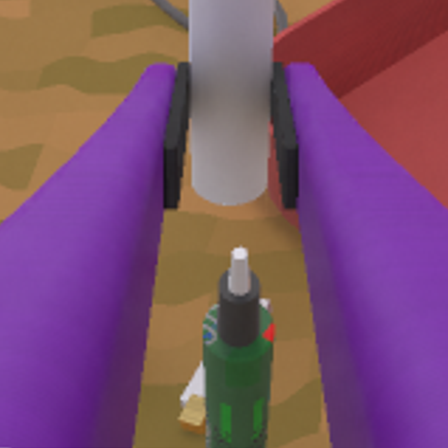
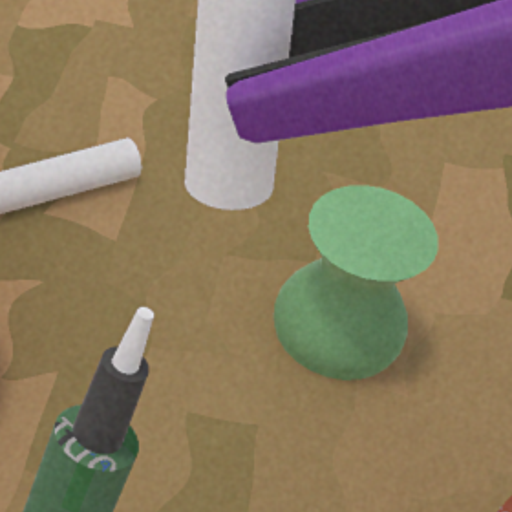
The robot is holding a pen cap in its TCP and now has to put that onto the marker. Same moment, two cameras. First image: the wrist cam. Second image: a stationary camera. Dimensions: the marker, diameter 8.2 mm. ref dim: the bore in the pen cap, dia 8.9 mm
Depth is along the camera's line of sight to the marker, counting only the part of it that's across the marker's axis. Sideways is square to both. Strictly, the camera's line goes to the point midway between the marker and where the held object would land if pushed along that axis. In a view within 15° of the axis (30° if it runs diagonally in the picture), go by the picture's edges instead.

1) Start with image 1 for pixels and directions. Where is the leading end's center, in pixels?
(229, 181)
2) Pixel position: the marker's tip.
(239, 253)
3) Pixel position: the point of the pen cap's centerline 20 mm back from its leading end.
(230, 72)
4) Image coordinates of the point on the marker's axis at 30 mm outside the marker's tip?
(241, 148)
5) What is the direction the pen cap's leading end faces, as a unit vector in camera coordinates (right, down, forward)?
[0.01, 0.81, 0.58]
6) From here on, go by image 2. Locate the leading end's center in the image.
(228, 186)
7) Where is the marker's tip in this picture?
(145, 313)
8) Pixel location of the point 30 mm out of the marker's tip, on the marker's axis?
(209, 151)
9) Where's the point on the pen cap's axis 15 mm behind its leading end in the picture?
(237, 89)
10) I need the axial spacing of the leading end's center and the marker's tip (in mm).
26.7
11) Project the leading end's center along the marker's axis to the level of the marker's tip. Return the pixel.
(169, 328)
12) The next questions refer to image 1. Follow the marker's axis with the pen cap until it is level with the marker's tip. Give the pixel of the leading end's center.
(229, 272)
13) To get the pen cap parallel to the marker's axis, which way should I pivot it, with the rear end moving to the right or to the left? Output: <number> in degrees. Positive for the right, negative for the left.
0
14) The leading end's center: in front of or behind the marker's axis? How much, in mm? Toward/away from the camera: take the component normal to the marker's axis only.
3.8 mm in front
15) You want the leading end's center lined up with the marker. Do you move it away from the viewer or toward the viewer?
Away
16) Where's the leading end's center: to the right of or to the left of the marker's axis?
Left
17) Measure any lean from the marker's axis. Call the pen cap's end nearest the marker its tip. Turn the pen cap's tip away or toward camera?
away
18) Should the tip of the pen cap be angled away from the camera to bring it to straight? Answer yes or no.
yes
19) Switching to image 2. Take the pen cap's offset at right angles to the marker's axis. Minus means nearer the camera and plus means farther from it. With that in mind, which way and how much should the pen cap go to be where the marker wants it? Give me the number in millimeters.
+1.1 mm
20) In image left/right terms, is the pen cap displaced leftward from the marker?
No
